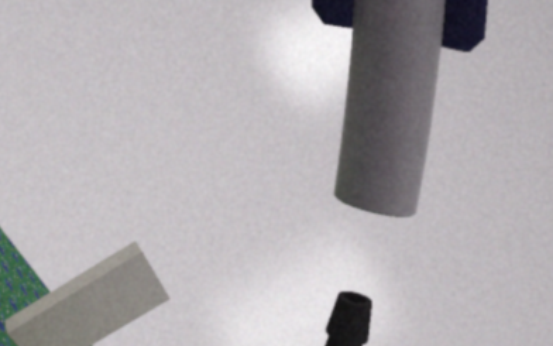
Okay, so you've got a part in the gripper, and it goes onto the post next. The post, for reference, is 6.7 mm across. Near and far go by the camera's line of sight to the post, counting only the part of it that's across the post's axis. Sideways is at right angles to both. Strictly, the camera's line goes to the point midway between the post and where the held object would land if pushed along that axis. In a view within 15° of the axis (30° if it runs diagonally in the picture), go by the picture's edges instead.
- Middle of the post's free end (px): (355, 298)
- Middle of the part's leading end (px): (374, 204)
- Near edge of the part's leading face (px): (373, 213)
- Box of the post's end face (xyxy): [337, 290, 372, 306]
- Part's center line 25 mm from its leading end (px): (398, 8)
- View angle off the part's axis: 78°

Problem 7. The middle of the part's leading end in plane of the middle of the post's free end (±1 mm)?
No
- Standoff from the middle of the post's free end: 14.4 mm
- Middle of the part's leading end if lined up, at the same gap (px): (374, 198)
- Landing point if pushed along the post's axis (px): (354, 307)

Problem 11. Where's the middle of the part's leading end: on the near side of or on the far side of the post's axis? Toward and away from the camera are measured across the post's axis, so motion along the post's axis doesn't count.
Near side

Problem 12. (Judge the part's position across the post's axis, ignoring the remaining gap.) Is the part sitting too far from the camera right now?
No

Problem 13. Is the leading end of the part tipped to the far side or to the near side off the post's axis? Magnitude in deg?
0°
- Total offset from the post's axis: 3.6 mm
